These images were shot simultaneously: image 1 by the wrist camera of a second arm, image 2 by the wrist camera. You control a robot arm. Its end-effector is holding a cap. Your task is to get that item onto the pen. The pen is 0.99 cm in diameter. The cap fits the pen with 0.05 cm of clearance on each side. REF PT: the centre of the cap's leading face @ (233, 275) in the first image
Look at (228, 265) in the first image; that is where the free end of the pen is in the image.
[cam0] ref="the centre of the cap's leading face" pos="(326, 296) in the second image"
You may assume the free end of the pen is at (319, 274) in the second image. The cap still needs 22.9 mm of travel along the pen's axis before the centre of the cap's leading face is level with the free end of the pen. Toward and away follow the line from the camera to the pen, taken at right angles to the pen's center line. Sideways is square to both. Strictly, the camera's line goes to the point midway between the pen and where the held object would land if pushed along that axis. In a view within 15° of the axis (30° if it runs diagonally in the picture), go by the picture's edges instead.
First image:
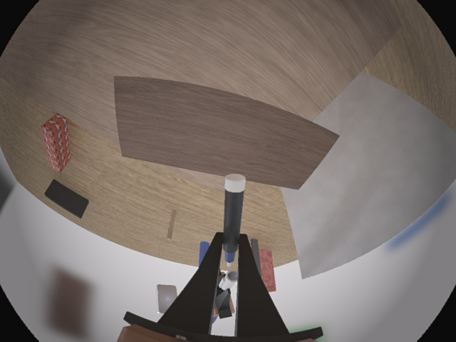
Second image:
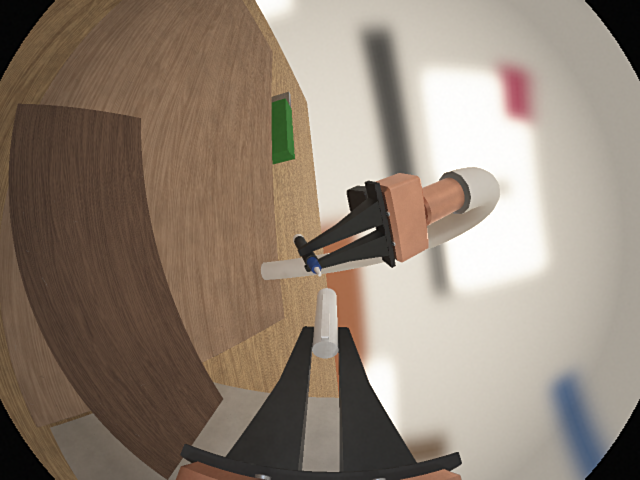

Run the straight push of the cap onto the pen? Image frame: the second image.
Not yet. Tilt the cap's back end 16° to the right and 10° further from the camera, pivoting on its leading end. Move the cap 4.0 mm to the right and 4.8 mm nearer to the camera. Then slide it straight on.
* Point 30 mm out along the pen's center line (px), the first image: (227, 281)
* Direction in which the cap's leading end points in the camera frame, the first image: [0.14, -0.79, -0.59]
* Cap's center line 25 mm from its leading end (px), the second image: (326, 316)
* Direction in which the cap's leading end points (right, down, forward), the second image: [0.04, -0.33, 0.94]
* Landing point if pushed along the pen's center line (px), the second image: (318, 281)
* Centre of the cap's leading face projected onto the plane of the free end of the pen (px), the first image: (234, 263)

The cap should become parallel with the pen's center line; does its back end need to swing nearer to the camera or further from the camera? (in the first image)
Nearer

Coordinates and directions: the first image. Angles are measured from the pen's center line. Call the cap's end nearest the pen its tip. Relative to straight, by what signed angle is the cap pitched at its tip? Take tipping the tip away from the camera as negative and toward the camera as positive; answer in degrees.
+17°

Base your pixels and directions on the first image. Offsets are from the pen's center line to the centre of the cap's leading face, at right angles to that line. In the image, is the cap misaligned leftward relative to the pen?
No

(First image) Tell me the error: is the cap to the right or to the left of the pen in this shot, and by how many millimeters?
To the right, 5.2 millimeters
